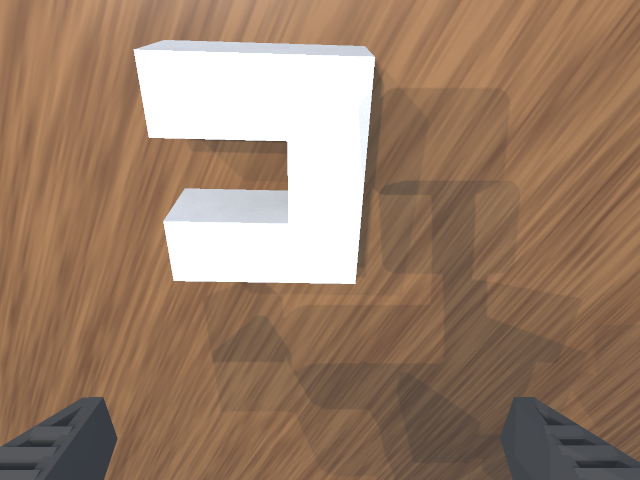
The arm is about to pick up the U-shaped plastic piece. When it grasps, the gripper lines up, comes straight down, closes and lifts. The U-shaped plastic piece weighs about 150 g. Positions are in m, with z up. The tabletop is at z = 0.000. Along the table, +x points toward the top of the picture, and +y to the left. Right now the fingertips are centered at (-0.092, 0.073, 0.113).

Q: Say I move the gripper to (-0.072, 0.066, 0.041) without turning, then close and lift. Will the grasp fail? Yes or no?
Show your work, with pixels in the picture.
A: Open fingertips: (200, 206) and (458, 208)
Their height above the table: 0.041 m
Way in: clear.
Between the pads: nothing. They close 0.009 m short of it.
Answer: Yes

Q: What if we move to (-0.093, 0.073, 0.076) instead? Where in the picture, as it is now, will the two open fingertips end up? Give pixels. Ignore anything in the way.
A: (161, 318) and (458, 319)

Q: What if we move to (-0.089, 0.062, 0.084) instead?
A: (186, 325) and (506, 325)
